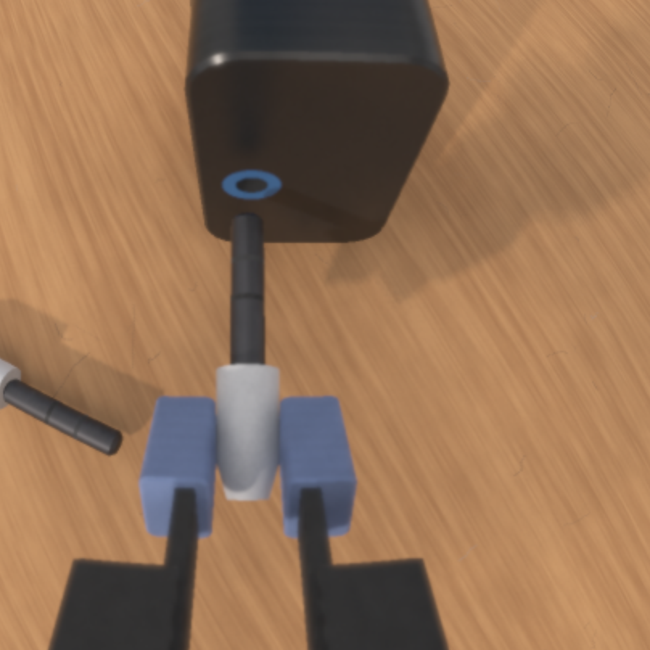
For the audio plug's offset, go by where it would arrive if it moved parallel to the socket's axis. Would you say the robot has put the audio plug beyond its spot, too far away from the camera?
No
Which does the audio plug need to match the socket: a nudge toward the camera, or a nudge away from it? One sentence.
It needs a nudge away from the camera.
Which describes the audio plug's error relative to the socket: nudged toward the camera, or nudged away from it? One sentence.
It's nudged toward the camera.
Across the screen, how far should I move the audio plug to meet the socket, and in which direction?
0.8 mm to the right
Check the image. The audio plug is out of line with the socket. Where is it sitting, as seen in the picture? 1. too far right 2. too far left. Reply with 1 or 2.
2
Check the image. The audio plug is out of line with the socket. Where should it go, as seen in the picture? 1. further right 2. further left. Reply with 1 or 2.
1
